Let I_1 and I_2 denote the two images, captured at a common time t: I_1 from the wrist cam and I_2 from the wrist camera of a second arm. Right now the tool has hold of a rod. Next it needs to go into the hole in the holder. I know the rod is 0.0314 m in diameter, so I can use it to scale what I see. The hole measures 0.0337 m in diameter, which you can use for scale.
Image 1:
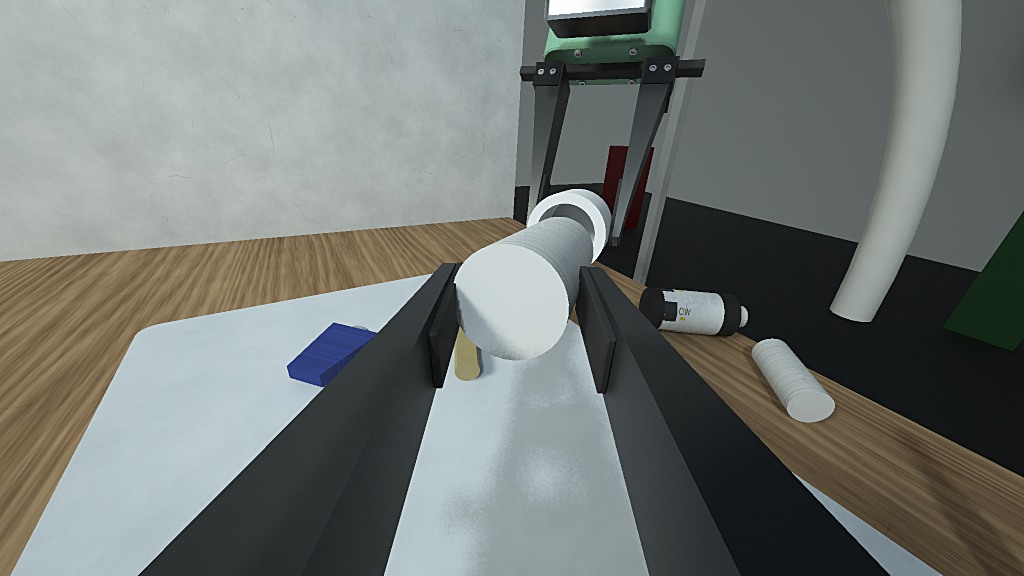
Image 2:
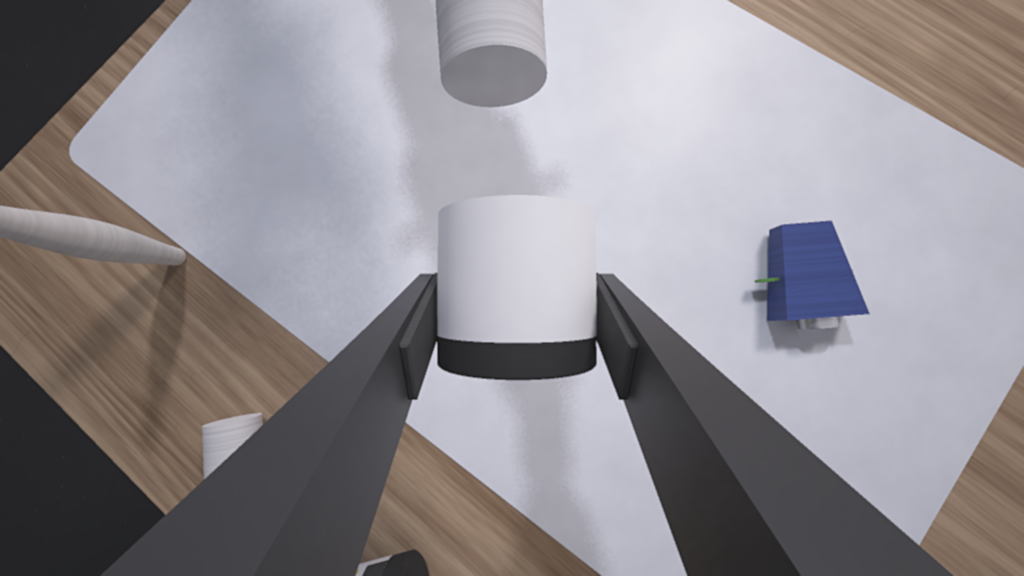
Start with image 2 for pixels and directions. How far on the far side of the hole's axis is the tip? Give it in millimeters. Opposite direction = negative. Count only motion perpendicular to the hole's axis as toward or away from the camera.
0

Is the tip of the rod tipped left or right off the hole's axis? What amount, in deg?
4° right

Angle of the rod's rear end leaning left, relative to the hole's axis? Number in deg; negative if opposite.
4

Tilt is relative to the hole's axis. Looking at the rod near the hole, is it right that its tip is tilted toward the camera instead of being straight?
No

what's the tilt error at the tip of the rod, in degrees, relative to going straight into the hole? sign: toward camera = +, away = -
-3°

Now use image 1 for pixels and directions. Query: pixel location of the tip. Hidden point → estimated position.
[558, 251]

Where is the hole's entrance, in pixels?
[564, 233]

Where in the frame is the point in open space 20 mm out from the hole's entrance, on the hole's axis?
[555, 240]

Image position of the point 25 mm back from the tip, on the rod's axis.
[547, 263]

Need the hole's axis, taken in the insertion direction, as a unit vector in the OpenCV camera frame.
[0.36, -0.31, 0.88]

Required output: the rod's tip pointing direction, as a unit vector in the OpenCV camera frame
[0.29, -0.28, 0.92]

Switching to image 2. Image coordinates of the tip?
[494, 80]

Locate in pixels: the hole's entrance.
[516, 217]

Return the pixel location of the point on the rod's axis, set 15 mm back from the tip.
[491, 29]

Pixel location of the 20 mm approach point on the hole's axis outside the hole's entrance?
[516, 150]

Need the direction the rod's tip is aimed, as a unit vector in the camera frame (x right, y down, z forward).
[0.07, 1.00, 0.02]

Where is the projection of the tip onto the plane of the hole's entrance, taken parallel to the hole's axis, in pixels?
[494, 218]

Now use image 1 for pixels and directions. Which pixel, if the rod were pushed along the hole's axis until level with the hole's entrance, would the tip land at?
[576, 235]

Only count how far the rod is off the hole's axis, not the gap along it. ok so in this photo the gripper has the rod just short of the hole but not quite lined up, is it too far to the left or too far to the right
too far to the right

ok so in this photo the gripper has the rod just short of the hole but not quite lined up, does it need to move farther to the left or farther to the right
farther to the left
